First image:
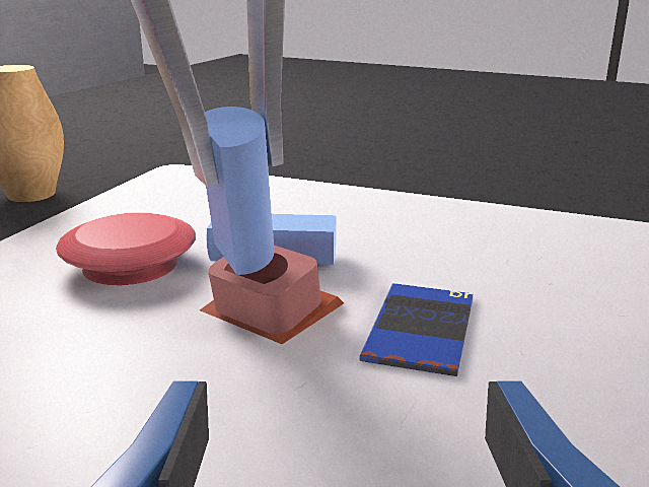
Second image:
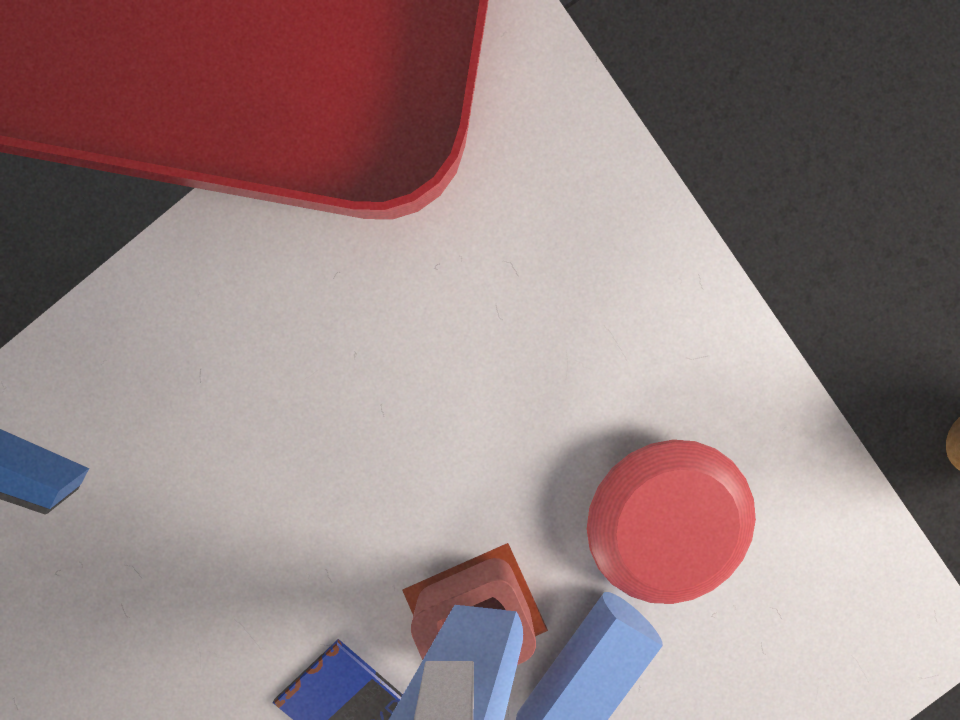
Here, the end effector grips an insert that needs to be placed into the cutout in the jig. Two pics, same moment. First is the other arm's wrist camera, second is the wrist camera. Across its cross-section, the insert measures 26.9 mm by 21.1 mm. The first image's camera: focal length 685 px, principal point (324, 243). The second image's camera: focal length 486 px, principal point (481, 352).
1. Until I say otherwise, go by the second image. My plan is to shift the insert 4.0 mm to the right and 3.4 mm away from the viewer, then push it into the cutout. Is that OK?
No. That move goes the wrong way. Swing the insert's tail end 13° to the right and 2° away from the viewer, pivoting on its tip. Roll it 24° anticlockwise, as seen from its tail end. Shift the insert 4.0 mm to the left and 3.4 mm away from the viewer. Then push it straight in.

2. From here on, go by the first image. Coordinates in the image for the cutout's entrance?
(255, 268)

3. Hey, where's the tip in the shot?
(242, 252)

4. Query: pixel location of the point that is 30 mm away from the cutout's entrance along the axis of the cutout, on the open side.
(245, 204)

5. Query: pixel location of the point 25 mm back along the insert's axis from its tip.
(236, 205)

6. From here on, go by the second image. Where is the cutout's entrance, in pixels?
(473, 628)

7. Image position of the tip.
(485, 630)

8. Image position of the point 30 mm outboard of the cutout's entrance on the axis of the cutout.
(472, 683)

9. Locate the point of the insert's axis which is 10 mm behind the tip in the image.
(478, 645)

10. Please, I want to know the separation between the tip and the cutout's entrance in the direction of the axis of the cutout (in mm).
7.2 mm

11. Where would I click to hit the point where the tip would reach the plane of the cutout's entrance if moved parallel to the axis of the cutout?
(484, 619)

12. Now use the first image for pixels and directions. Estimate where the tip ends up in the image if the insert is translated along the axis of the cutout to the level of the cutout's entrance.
(244, 266)

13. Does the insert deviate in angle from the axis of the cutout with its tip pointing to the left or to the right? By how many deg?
Left, 2°

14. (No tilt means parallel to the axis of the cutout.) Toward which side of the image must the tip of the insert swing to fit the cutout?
Right
